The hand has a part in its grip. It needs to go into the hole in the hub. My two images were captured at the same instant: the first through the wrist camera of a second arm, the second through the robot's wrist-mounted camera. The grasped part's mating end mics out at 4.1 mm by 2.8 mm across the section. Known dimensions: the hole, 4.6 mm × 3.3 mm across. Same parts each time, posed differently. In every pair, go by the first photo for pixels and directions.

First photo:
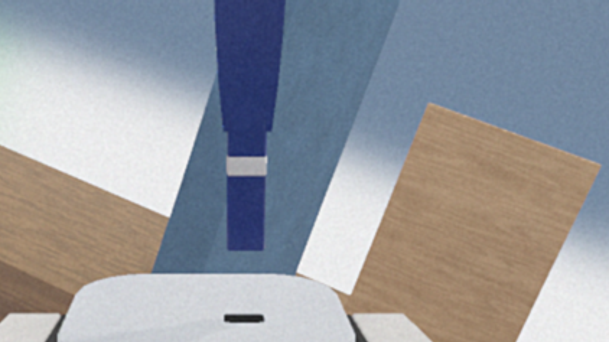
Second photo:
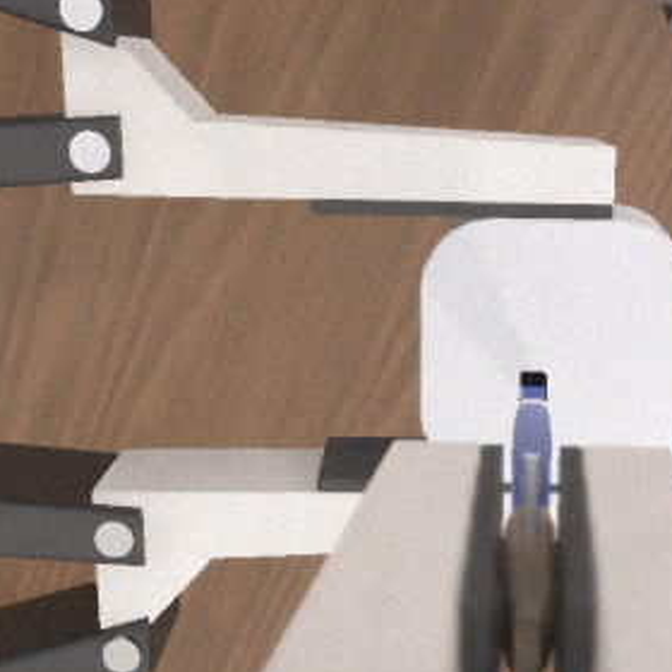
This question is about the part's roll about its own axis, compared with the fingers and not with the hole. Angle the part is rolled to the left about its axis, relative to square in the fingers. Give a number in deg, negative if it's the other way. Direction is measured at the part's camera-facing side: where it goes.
0

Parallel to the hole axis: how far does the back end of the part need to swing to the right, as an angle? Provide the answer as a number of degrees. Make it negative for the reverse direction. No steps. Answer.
0

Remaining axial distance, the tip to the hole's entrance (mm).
8.0 mm

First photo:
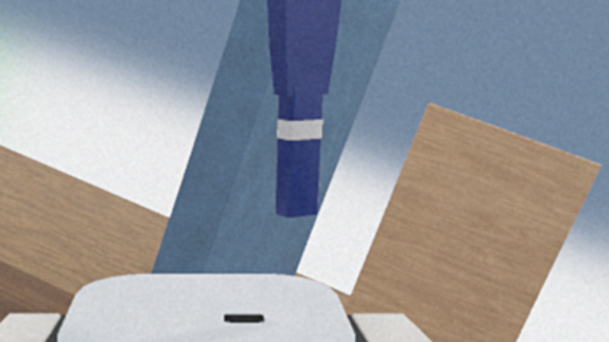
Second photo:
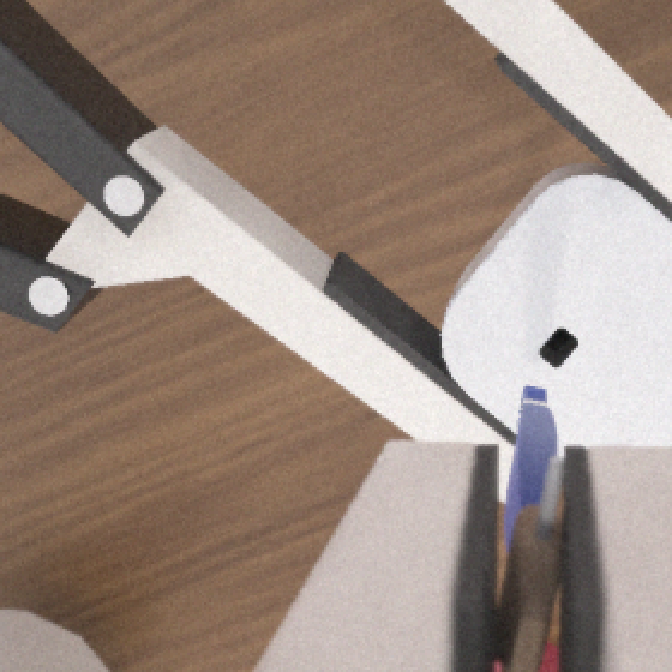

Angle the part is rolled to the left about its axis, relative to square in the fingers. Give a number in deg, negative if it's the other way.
10

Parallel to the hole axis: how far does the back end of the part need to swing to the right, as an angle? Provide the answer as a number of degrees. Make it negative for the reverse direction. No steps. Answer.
0

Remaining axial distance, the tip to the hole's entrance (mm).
11.5 mm

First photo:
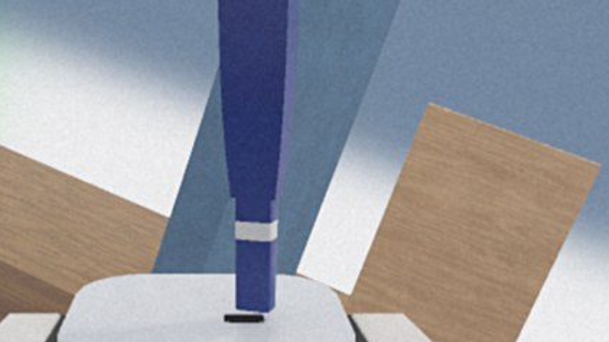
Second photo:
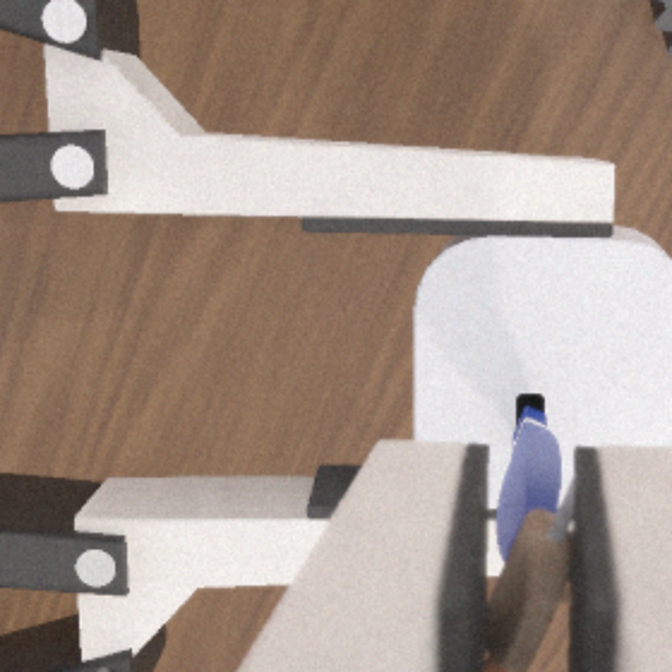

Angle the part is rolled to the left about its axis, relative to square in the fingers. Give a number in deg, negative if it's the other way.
22

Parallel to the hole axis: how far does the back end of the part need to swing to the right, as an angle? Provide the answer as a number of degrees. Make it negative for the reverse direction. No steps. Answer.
0

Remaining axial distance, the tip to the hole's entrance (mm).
1.1 mm

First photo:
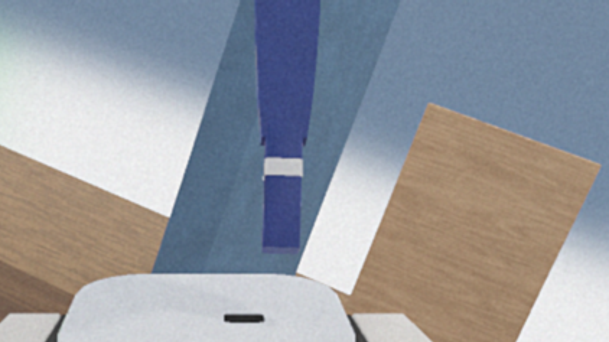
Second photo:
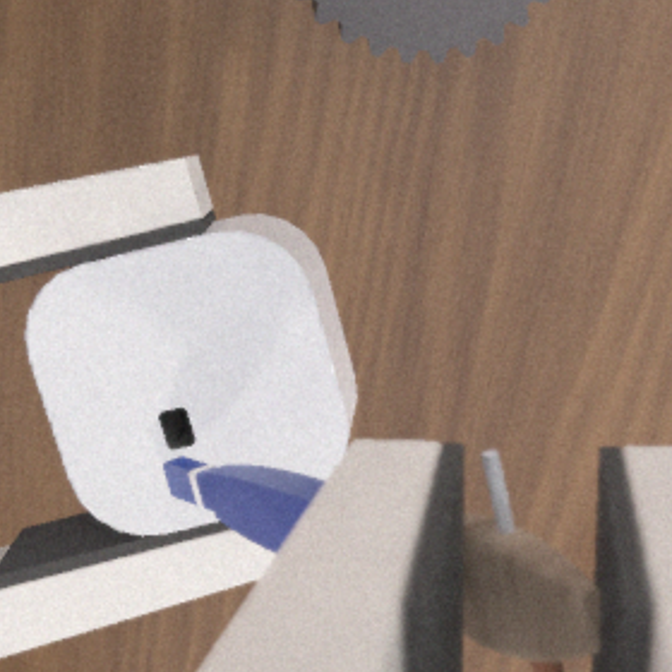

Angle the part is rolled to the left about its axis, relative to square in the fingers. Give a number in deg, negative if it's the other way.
-15

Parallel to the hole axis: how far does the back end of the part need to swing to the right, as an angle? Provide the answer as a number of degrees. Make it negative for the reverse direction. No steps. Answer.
0

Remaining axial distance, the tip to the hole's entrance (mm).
7.6 mm

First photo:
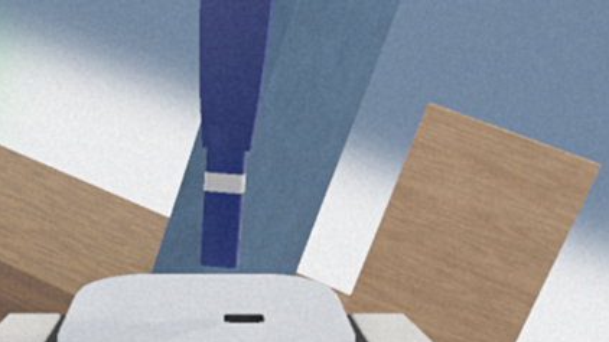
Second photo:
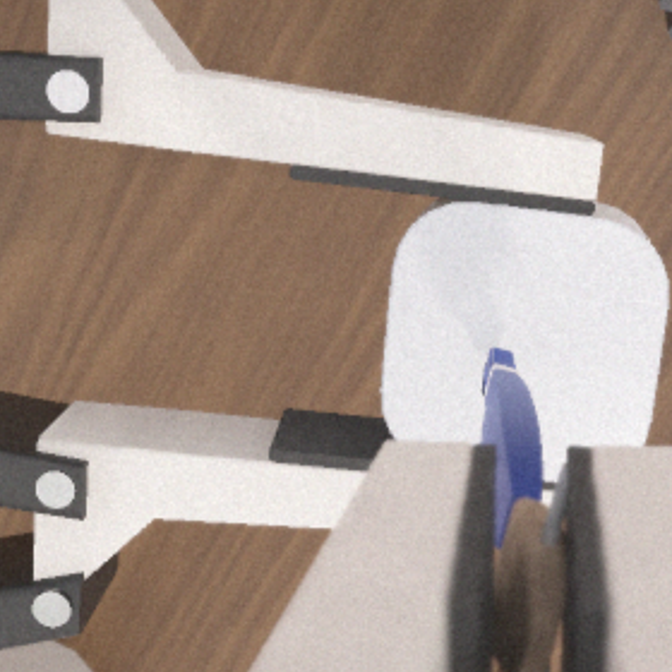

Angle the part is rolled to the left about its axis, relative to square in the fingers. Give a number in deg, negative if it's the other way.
14

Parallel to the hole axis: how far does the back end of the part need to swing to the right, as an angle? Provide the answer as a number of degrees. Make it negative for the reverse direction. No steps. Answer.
-4

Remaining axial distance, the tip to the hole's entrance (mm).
6.1 mm
